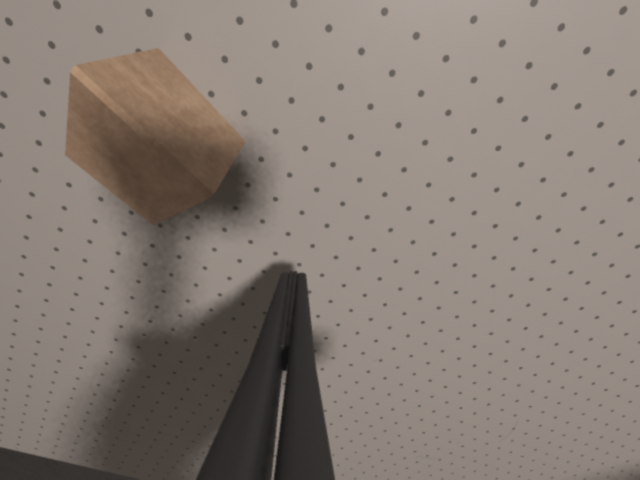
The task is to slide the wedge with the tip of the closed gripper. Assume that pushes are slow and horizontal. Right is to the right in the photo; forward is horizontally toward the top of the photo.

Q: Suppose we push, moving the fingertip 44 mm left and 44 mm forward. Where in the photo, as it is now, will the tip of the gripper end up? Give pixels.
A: [142, 172]

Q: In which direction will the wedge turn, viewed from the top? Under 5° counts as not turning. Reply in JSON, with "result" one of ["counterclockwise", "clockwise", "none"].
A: {"result": "clockwise"}

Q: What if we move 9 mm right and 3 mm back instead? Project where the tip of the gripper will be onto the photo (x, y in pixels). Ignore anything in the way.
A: [317, 289]

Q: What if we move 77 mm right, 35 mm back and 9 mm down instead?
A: [468, 329]

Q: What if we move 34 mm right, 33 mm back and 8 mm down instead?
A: [374, 327]
